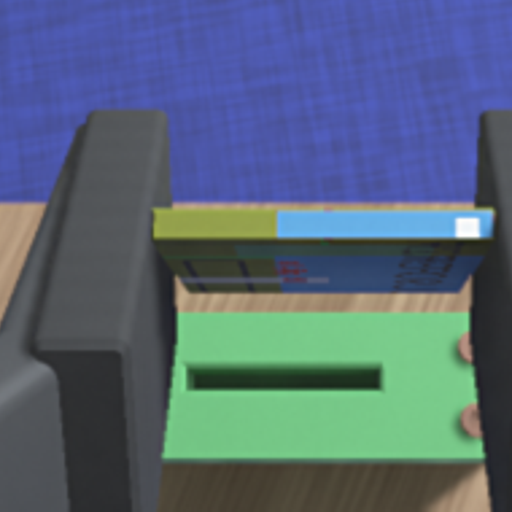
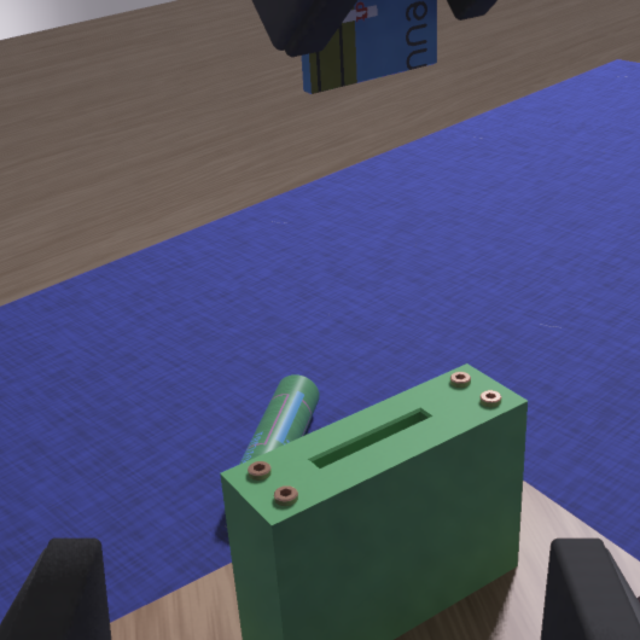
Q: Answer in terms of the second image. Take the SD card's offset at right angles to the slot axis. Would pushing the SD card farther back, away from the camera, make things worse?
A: Yes
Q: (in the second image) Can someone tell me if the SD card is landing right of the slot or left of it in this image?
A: It's landing right of it.
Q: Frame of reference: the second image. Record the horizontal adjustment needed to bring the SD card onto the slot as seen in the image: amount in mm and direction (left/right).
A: 2 mm left
